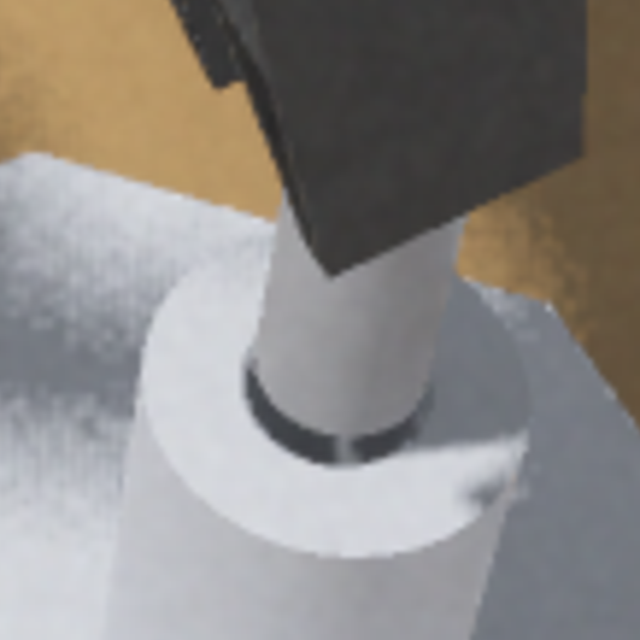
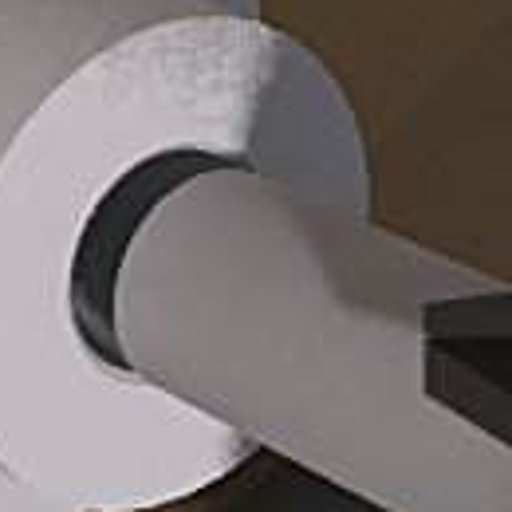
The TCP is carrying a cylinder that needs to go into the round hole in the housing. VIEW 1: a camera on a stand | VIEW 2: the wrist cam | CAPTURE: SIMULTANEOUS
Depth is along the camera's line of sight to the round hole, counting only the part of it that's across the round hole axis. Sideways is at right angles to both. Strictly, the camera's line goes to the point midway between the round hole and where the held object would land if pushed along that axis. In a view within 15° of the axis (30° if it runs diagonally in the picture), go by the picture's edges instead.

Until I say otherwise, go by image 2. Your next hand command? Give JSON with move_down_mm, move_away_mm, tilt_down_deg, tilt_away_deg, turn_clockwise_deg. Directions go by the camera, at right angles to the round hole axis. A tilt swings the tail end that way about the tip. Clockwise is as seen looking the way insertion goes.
{"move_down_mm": 0.0, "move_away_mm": 0.0, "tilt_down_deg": 0, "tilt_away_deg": 0, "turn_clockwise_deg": 0}
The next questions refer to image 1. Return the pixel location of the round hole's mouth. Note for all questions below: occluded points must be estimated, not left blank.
(335, 387)
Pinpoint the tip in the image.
(338, 374)
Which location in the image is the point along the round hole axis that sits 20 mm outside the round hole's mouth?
(370, 225)
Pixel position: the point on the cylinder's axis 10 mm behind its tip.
(355, 294)
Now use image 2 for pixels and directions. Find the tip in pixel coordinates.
(191, 272)
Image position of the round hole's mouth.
(172, 263)
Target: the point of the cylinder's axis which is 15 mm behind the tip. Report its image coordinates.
(369, 357)
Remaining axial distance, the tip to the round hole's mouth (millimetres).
1.7 mm
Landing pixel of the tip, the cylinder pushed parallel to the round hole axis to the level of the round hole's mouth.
(172, 263)
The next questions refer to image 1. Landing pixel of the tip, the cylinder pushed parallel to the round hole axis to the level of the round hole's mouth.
(335, 387)
